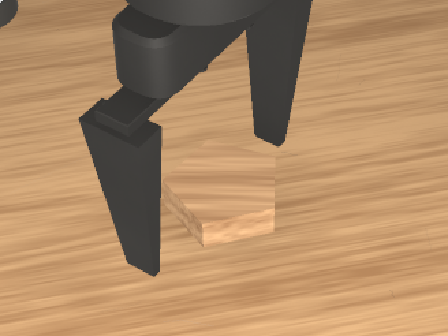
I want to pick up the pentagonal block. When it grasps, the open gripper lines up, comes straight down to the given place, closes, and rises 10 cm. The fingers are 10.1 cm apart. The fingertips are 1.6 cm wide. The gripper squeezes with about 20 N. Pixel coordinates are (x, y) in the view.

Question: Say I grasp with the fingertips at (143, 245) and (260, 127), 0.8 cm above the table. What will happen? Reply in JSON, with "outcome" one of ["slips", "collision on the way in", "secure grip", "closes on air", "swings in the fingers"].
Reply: {"outcome": "secure grip"}
